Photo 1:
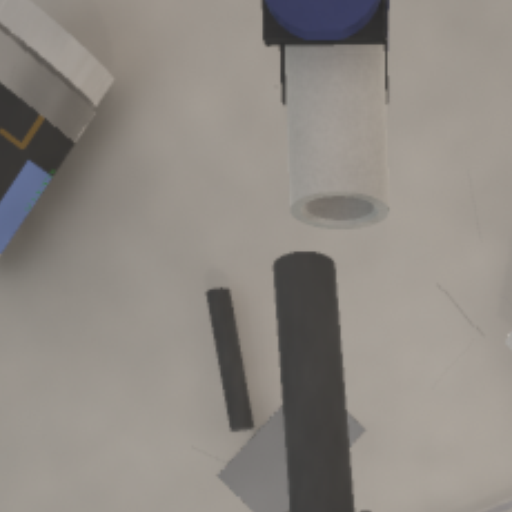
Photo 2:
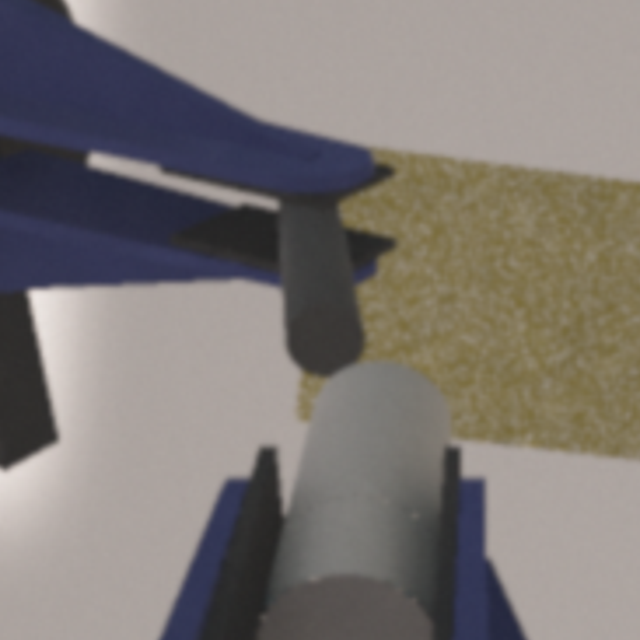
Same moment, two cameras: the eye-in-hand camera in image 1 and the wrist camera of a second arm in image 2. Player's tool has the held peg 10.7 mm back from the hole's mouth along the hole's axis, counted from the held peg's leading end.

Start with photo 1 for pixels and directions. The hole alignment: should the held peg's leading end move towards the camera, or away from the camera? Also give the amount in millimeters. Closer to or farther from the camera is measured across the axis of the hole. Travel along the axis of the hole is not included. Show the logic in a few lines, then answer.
Photo 1: tip at [304, 266], hole at [339, 211]
Photo 2: tip at [325, 340], hole at [381, 423]
Let g be the gap along the axis, d the offset away from photo 1's camera, and s the offset to the right in photo 1
s ≈ -5.8 mm
In photo 1 it looks 7.7 mm out along the axis: 0.94 g + 0.35 d + 0.01 s = 7.7
In photo 2 it looks -7.9 mm across the axis (right is positive): 0.97 d + 0.26 s = -7.9
Solving: g = 10.7 mm, d = -6.6 mm
=> 6.6 mm away
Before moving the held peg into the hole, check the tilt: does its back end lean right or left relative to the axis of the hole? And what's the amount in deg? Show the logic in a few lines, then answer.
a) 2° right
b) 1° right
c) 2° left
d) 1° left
Tip at [304, 266]
30 mm back along its center line: [318, 460]
If it were straight, that would be at [310, 465]
The difference has a component of 8.6 px right
At about 6.73 px/mm, that's 8.6 / 6.73 = 1.3 mm
Its back end leans asin(1.3 / 30) = 2° that way, so its tip points left
=> a
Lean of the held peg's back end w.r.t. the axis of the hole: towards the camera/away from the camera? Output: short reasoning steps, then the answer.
If it were straight, the held peg would be seen about 73° from end-on
It's seen about 63° from end-on
Its back end leans 73 - 63 = 10° towards the camera, so its tip points away from the camera
=> Towards
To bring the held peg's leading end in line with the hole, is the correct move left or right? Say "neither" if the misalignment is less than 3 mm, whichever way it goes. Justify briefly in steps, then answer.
Tip at [304, 266], hole at [339, 211]
Gap along the axis ≈ 10.7 mm
Pushed straight in, it lands at [301, 194]
Its miss has a component of 37.4 px left
Scale that way ≈ 6.5 px/mm
Offset = 37.4 / 6.5 = 5.8 mm
=> Right
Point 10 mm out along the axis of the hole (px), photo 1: [341, 275]
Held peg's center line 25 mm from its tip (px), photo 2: [316, 270]
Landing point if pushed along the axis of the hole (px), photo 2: [314, 383]
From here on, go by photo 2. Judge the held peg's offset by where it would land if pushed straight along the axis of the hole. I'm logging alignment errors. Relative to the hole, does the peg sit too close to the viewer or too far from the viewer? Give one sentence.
It sits too close to the viewer.
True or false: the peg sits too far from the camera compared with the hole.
False
